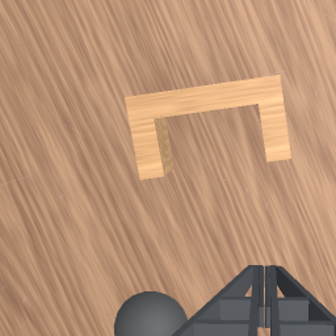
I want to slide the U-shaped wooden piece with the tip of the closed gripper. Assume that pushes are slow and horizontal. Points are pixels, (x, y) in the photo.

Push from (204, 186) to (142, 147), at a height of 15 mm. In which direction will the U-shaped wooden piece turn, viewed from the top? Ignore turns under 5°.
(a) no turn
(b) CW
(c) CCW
b
